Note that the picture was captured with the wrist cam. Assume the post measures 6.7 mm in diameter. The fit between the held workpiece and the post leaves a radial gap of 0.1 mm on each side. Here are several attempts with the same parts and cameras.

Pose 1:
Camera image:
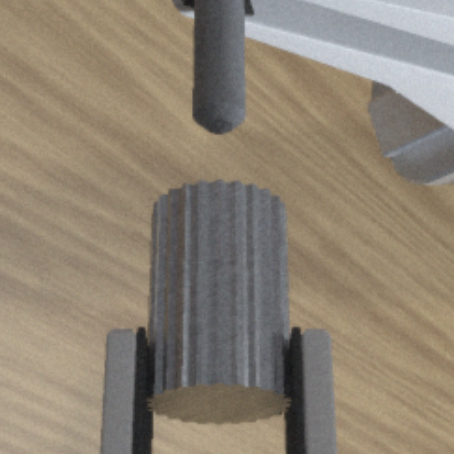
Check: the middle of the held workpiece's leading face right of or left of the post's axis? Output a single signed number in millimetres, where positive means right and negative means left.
0.0
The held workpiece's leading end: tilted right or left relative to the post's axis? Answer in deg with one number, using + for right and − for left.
0
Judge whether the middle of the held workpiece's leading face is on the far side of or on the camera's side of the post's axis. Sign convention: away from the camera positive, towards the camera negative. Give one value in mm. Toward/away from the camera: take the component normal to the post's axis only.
0.0
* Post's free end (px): (219, 127)
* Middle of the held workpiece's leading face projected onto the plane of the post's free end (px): (219, 127)

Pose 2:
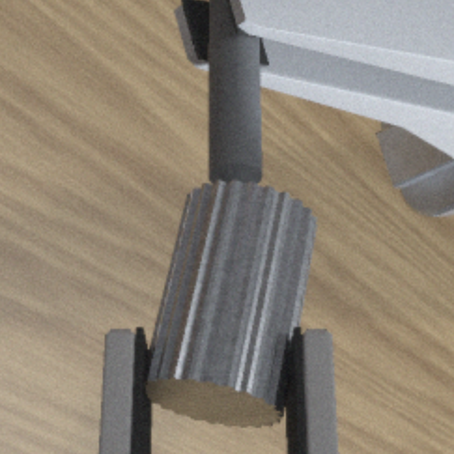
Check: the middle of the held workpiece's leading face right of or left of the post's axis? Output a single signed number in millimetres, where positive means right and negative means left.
1.9
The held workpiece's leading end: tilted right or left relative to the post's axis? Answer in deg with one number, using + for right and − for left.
11
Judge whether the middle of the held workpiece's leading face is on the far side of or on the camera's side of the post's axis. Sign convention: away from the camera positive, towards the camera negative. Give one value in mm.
-0.5
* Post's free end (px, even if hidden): (235, 188)
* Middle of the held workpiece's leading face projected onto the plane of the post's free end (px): (250, 186)

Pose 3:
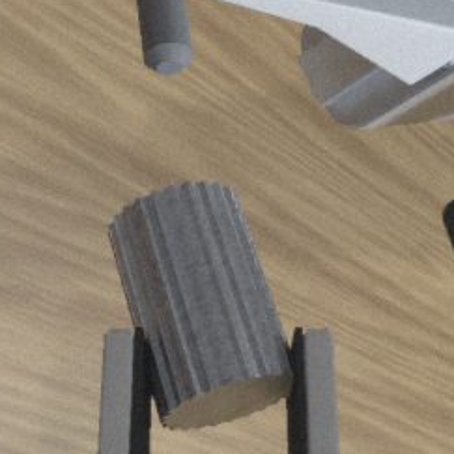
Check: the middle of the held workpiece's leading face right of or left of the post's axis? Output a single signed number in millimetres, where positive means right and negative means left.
-2.0
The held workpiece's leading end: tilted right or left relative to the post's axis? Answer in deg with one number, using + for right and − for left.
-9
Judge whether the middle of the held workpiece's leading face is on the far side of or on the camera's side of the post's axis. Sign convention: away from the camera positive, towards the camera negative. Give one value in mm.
-4.2
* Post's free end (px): (169, 67)
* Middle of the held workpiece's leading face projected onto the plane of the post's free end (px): (152, 51)
